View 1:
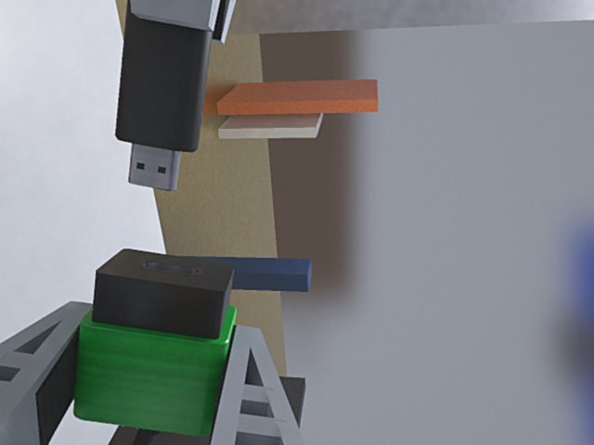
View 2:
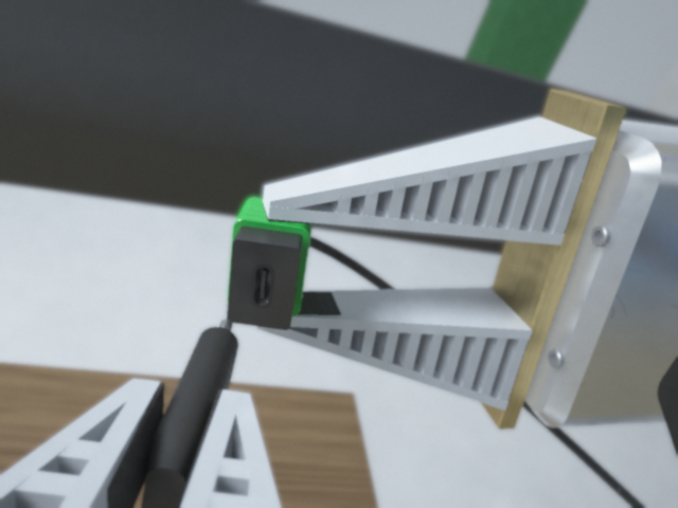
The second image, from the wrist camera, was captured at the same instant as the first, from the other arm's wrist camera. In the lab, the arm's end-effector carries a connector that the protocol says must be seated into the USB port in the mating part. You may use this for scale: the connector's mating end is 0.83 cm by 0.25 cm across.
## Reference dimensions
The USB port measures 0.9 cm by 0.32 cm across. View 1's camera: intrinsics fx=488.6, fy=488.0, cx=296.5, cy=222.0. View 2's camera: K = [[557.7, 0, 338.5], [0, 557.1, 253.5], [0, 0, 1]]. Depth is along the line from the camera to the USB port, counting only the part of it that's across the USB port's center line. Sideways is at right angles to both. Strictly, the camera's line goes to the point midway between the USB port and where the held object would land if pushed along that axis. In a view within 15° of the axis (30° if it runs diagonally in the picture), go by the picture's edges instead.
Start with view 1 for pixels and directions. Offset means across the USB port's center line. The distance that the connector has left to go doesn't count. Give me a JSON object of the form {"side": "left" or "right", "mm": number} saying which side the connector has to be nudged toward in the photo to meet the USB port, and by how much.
{"side": "right", "mm": 4.5}
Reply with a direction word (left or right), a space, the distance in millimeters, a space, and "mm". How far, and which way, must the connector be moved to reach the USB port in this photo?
right 4.5 mm
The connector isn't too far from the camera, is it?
Yes, it is.
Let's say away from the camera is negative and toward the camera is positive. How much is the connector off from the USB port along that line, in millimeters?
-6.4 mm
